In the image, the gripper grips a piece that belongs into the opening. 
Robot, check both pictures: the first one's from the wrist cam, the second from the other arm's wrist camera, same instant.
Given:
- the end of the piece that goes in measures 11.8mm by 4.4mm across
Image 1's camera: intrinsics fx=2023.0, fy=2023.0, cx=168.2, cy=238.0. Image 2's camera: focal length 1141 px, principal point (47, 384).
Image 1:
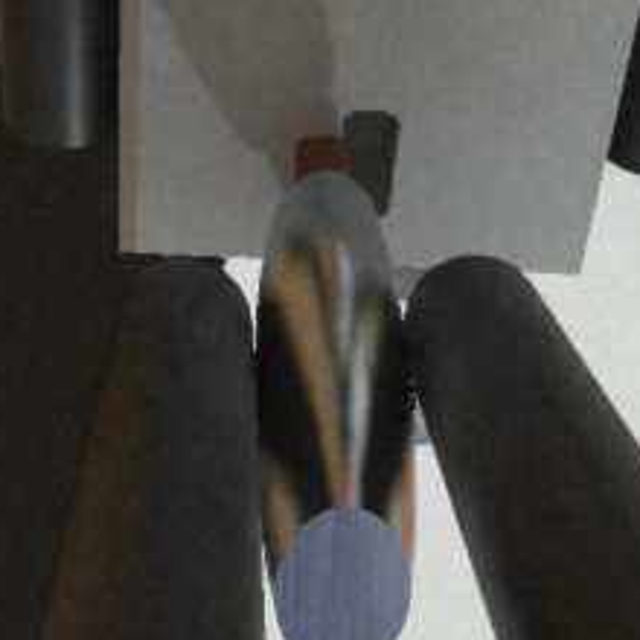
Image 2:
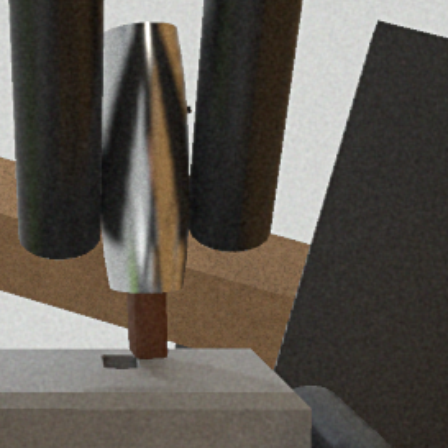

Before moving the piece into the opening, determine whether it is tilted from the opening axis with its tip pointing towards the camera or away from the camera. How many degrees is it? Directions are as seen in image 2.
Towards, 1°
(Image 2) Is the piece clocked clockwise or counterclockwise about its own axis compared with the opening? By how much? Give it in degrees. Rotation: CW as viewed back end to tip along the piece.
Counterclockwise, 3°
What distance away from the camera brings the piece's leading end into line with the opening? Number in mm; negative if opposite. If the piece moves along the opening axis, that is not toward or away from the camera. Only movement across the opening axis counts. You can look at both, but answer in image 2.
-1.7
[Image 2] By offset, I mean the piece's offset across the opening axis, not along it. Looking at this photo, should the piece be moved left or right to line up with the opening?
It should be moved left.
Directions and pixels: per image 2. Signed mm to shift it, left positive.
3.7 mm
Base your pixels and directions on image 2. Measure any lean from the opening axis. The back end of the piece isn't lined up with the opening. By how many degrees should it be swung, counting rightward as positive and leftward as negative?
+2°
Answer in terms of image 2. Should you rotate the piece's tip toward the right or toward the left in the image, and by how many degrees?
Toward the left, 2°
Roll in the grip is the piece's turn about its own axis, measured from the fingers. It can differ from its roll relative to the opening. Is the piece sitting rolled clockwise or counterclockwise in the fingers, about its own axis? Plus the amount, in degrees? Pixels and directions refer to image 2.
0°
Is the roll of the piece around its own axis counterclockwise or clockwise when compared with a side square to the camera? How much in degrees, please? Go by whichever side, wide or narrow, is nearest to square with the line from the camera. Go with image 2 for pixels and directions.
Counterclockwise, 7°
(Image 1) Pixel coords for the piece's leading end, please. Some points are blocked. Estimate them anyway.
(319, 184)
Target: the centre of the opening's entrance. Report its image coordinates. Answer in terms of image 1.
(365, 166)
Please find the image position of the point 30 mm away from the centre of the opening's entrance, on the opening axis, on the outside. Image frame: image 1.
(372, 433)
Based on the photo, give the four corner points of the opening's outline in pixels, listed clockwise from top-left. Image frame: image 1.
(344, 110), (400, 113), (386, 220), (333, 217)
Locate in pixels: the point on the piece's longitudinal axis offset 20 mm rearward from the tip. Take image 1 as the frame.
(329, 357)
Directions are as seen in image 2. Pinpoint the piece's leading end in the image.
(147, 353)
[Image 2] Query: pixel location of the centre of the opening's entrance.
(120, 361)
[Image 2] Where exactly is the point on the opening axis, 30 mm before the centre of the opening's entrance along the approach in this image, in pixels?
(122, 137)
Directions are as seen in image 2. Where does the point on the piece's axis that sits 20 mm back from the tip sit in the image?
(143, 206)
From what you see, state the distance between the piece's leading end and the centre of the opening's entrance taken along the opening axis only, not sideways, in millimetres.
0.9 mm
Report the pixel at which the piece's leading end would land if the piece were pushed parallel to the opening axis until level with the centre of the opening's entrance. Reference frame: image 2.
(147, 359)
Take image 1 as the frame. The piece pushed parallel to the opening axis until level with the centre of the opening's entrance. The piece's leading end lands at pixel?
(319, 177)
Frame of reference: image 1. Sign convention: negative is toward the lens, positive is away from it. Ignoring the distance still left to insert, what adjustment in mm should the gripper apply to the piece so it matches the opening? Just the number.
-1.1
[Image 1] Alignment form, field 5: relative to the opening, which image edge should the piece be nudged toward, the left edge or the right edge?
Right edge
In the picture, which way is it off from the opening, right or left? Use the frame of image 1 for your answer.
left
